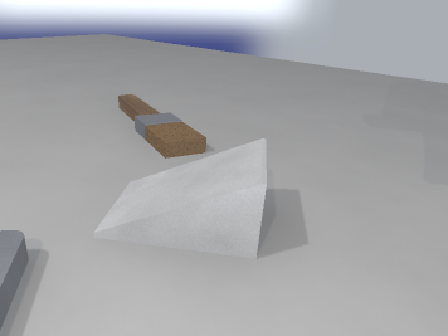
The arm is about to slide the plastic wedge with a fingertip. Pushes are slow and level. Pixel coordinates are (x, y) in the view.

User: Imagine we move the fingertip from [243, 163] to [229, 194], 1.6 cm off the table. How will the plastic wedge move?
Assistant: It slides, and turns clockwise by about 15° (seen from above).
